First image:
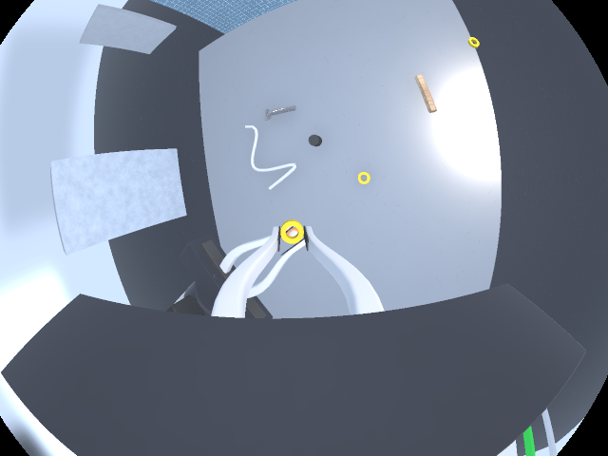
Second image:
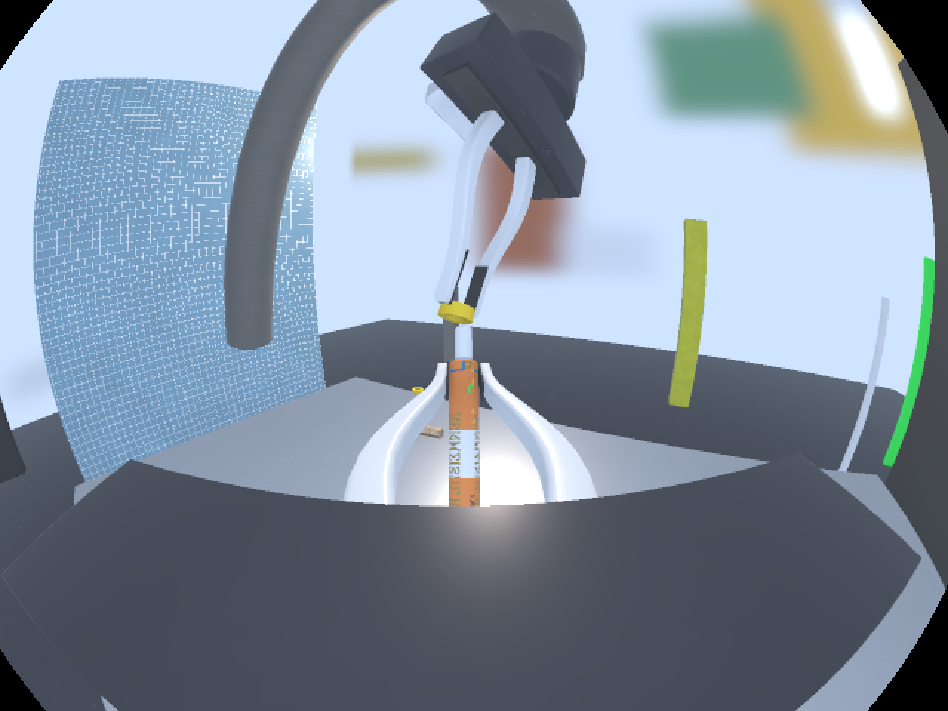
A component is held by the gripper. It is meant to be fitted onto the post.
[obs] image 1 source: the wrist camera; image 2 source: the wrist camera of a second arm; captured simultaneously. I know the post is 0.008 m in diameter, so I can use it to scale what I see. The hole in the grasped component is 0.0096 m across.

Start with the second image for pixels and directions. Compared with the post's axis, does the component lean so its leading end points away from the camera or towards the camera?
away
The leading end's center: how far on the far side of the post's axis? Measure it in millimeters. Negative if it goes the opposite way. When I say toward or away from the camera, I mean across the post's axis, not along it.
1
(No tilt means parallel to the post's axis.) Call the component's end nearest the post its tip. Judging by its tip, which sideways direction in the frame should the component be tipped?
Right
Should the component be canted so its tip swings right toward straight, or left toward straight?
Right
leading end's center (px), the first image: (291, 230)
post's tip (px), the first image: (294, 235)
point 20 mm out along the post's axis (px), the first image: (294, 235)
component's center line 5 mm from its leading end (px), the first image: (292, 232)
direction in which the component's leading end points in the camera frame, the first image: [-0.03, -0.25, 0.97]
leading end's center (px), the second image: (454, 319)
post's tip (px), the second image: (463, 325)
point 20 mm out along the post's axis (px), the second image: (463, 288)
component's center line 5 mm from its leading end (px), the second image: (457, 309)
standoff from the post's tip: 4 mm
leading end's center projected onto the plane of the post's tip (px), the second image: (454, 326)
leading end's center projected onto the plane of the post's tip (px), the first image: (292, 230)
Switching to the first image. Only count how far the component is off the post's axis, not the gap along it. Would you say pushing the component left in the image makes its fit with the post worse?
Yes
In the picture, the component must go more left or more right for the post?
More right
